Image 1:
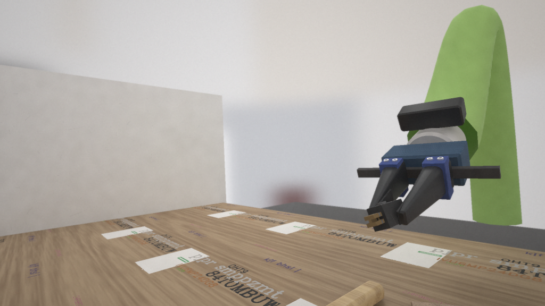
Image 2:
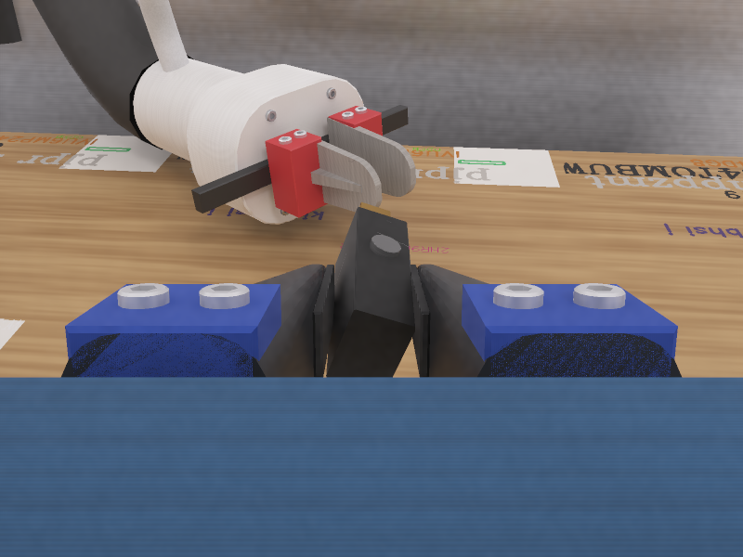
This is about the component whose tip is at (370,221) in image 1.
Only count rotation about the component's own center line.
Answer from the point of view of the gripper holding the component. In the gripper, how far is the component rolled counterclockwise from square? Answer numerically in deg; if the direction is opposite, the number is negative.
-20

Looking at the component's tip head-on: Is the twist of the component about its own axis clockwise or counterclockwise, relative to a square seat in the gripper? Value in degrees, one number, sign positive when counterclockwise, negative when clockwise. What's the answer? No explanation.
20

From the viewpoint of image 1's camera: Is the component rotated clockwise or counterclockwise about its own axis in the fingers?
Counterclockwise
